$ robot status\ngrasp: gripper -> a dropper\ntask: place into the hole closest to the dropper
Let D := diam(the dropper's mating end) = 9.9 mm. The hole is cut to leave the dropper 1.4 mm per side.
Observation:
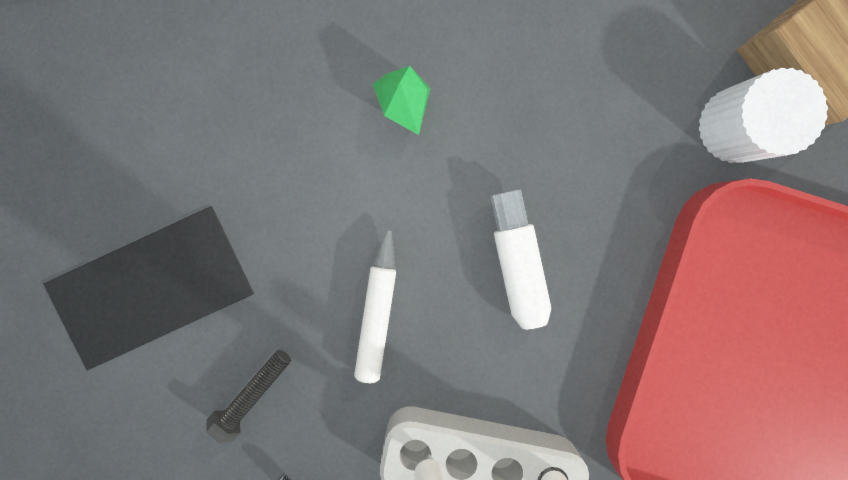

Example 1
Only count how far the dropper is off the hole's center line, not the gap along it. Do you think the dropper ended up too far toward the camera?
Yes

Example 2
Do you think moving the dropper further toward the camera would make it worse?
Yes

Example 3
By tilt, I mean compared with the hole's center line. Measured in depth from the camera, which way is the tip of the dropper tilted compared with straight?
Away from the camera

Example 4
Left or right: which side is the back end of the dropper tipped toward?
Right

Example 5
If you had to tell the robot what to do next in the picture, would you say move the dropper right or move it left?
I'd say move it left.

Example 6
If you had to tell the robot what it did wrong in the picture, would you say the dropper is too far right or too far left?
I'd say it's too far right.
